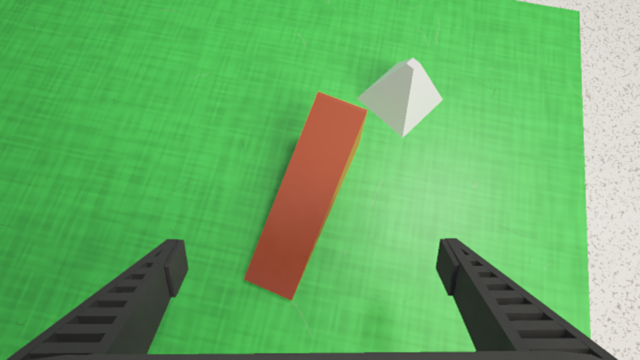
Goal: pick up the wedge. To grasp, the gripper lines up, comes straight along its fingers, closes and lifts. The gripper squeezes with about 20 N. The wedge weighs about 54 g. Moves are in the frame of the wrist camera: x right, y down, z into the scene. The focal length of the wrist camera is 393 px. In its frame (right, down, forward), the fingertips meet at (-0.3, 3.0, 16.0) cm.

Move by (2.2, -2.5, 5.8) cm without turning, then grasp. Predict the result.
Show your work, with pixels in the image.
Open fingertips: (261, 188) and (445, 188)
Their height above the table: 1.0 cm
Way in: clear.
The fingers overlap it by 2.1 cm from their tips.
Width at the pads: 2.7 cm
Once gripped, the pads press on it head-on.
Weight: about 54 g
Center of mass: (315, 177)
The pads can hold that.
Answer: It's held firmly, and lifts cleanly.
